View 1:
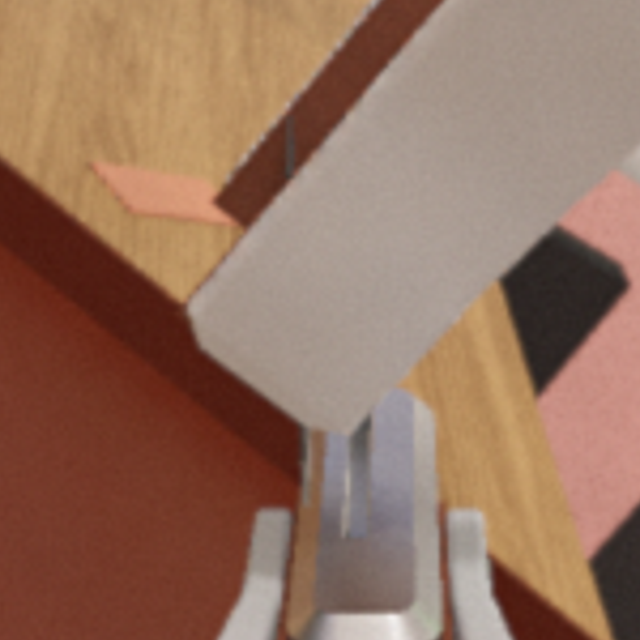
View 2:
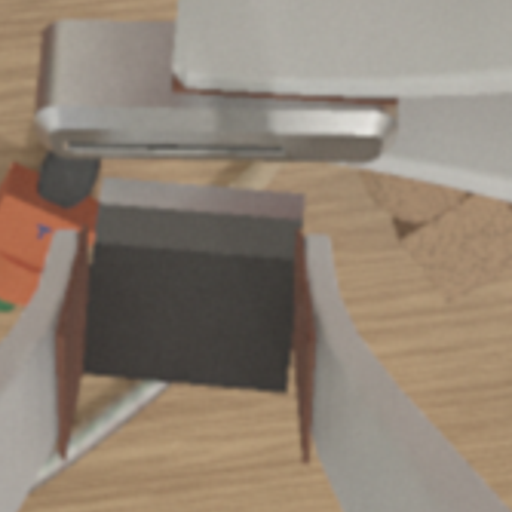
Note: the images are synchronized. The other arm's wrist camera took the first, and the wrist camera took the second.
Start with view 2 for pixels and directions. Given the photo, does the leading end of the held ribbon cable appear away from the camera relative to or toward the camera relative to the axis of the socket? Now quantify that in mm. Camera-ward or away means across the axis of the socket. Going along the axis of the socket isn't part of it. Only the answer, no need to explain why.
away, 5 mm
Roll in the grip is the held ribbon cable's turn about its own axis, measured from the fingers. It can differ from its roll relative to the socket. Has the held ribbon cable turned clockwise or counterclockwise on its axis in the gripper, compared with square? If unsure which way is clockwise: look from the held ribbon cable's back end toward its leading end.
counterclockwise
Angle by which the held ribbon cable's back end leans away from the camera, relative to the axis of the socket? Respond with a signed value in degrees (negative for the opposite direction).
2
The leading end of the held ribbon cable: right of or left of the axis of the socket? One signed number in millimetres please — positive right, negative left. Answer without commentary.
4
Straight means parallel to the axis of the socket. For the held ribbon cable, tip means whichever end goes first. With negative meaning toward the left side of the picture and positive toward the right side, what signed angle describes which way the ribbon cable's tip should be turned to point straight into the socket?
-5°
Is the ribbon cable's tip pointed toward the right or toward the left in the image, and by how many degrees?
Toward the right, 5°
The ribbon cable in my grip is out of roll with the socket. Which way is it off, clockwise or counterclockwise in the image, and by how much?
Counterclockwise, by 3°.
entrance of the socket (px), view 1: [359, 460]
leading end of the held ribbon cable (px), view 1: [306, 448]
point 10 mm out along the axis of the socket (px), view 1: [358, 364]
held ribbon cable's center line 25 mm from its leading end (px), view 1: [291, 184]
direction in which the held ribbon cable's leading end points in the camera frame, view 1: [0.03, 0.94, 0.34]
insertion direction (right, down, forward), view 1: [0.00, 0.90, 0.43]
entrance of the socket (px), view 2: [175, 148]
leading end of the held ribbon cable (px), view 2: [204, 186]
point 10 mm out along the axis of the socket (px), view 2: [172, 214]
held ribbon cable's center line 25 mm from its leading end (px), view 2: [182, 356]
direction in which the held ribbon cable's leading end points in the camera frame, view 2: [0.11, -0.91, 0.41]
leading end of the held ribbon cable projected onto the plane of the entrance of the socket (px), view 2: [204, 165]
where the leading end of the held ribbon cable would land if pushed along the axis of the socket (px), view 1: [307, 479]
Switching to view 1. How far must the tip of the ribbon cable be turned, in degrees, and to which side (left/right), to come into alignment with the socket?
2 degrees, left
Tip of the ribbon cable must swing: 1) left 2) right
1
